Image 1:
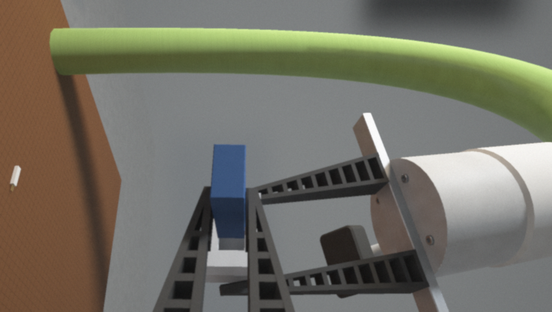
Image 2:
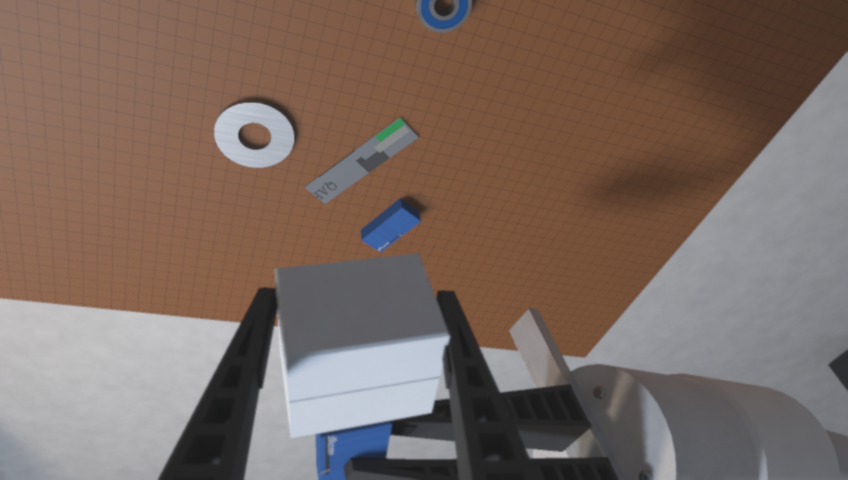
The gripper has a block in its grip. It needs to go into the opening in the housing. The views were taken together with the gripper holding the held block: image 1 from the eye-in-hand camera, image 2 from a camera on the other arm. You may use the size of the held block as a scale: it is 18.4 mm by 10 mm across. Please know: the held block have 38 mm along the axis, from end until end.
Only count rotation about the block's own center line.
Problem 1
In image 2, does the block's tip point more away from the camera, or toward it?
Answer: toward

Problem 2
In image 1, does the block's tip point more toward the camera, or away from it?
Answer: away
